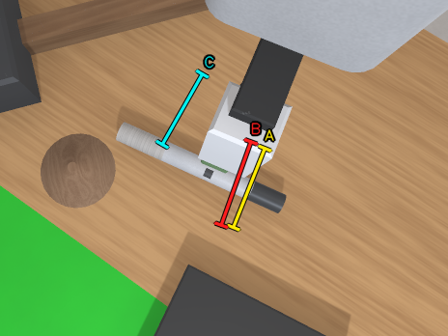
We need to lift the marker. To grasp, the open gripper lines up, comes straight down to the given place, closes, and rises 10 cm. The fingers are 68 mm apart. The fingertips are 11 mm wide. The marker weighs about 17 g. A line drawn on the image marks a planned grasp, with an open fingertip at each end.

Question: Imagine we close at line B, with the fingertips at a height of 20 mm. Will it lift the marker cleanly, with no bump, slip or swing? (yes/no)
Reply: no
